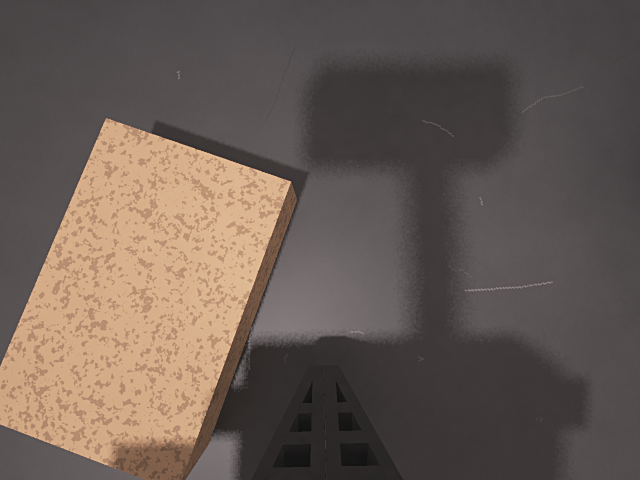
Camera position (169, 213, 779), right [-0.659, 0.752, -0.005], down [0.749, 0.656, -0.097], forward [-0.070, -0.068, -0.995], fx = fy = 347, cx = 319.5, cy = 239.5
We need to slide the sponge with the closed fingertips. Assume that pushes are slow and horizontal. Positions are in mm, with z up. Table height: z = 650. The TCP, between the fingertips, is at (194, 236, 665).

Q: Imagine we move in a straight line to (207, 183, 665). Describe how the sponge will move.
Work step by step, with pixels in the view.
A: The push goes from (324, 383) to (174, 301).
In the view, it goes mostly left.
The center of mass is at (160, 292).
The push's line passes through the center of mass.
Pushing left, through the center of mass, slides it with almost no turn.
Answer: It slides along with almost no turn.
